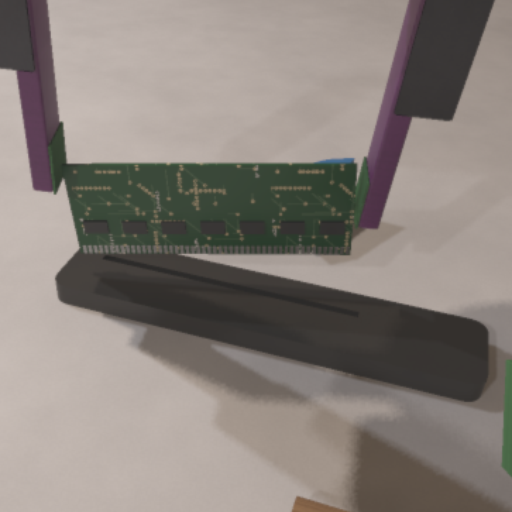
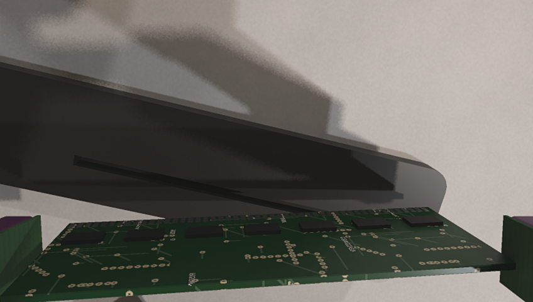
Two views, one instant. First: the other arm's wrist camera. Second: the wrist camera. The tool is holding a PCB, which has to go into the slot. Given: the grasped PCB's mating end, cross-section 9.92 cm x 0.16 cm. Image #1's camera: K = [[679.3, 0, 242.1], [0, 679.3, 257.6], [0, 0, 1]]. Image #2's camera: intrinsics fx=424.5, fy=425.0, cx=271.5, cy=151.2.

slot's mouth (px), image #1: [226, 284]
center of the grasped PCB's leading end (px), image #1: [214, 253]
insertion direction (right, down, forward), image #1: [-0.05, 0.81, 0.58]
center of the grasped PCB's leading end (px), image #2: [258, 217]
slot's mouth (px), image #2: [241, 196]
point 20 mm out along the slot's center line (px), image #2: [240, 222]
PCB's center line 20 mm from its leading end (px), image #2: [267, 245]
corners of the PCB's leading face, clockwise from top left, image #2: [80, 222], [419, 207], [418, 212], [80, 228]
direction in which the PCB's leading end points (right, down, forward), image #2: [-0.13, -0.18, 0.97]
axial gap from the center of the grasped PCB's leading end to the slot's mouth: 13 mm
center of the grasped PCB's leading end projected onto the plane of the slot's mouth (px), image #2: [257, 200]
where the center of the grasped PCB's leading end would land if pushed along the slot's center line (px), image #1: [213, 281]
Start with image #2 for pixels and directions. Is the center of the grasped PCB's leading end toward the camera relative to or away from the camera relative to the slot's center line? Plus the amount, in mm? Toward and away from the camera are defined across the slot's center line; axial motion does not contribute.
1 mm away
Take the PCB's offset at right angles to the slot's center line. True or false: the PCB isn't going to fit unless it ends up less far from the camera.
True
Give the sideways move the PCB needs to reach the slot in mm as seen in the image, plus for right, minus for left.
-5 mm
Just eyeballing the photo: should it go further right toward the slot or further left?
It should go further left.
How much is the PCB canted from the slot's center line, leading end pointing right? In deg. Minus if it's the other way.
-4.6
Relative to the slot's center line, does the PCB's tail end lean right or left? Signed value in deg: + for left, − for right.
-4.6
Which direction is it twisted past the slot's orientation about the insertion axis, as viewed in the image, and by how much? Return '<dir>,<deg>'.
counterclockwise,13.9
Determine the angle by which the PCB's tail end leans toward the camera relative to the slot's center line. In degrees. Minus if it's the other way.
2.7
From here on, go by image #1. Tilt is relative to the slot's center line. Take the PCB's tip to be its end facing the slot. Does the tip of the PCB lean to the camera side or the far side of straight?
It leans to the far side, by 2.4°.
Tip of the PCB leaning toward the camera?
No
